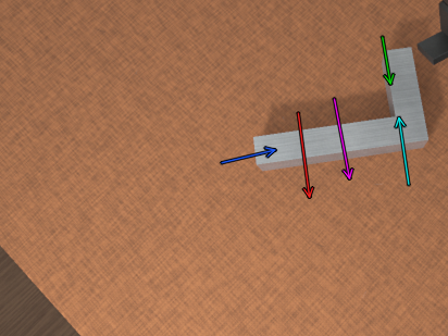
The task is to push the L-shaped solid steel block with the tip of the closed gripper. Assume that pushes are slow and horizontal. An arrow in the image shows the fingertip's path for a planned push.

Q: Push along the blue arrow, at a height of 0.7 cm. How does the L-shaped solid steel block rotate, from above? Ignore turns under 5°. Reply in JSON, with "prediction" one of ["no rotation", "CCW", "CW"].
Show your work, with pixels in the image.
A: The push goes from (221, 162) to (274, 150).
In the image, it goes mostly right.
The center of mass is at (359, 126).
The push's line passes through the center of mass.
Pushing right, through the center of mass, slides it with almost no turn.
Answer: {"prediction": "no rotation"}
